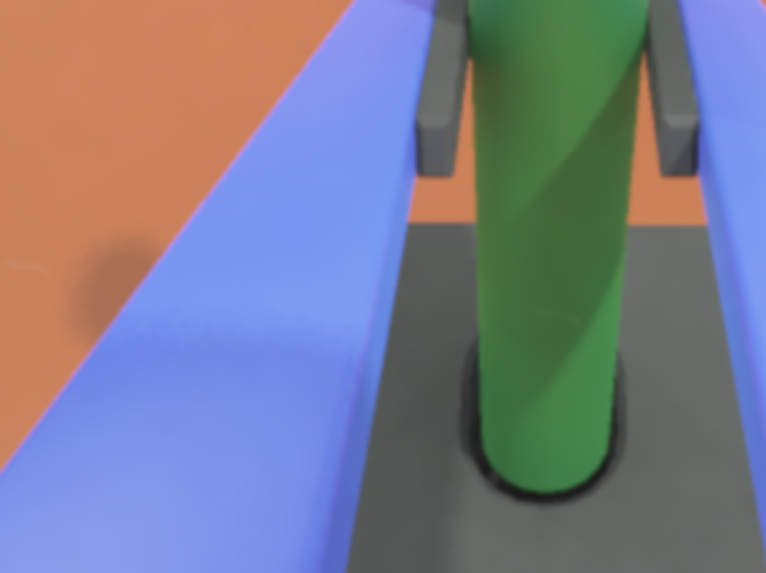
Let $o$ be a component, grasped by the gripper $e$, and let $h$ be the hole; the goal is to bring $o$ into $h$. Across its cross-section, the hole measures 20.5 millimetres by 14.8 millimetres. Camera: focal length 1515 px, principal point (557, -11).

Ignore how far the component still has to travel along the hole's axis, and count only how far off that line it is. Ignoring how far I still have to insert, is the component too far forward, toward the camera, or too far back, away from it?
It's too far forward.

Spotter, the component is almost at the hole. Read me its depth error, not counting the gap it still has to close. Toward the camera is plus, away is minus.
+1.1 mm

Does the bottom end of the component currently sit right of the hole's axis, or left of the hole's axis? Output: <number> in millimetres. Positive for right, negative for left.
0.2

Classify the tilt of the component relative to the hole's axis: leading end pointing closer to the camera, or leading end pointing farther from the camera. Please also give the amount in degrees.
0°

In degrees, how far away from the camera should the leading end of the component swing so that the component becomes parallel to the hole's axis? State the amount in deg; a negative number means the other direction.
0

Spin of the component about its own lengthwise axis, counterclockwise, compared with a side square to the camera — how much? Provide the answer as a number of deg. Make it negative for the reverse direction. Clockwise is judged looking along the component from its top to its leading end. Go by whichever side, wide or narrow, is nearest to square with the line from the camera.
1

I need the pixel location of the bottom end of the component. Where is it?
(545, 405)

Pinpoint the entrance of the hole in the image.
(543, 402)

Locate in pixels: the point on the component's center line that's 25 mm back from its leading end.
(549, 258)

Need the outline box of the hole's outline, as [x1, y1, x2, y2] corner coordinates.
[468, 314, 618, 498]

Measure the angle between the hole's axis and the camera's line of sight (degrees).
30

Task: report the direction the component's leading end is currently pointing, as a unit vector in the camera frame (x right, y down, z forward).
[-0.02, 0.70, 0.71]

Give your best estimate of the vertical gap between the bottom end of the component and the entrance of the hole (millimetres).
1.4

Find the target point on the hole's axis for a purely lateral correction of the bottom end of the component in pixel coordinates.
(543, 395)

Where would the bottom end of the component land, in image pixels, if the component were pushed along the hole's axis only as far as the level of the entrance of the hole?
(545, 412)
